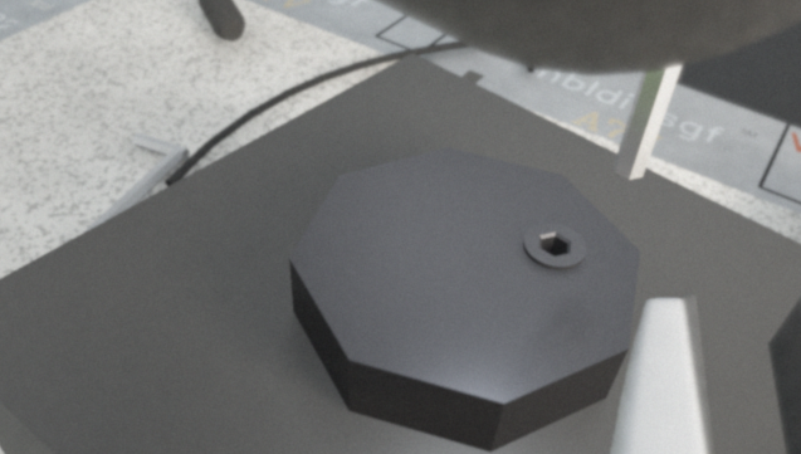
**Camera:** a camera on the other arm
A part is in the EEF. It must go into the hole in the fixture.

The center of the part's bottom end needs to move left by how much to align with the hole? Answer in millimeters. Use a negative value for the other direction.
9.7
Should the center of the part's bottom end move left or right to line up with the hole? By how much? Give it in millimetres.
Left, 9.7 mm
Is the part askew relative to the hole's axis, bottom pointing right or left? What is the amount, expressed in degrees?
Right, 1 deg
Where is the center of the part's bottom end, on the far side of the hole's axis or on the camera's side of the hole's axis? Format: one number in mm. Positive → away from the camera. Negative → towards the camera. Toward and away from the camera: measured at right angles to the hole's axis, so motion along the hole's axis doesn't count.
3.8
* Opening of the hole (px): [555, 244]
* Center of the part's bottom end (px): [627, 171]
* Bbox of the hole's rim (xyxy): [541, 234, 568, 254]
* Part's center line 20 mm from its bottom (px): [657, 82]
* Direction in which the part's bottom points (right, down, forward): [-0.08, 0.68, 0.73]
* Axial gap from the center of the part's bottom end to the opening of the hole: 20.5 mm
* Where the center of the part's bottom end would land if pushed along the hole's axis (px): [601, 246]
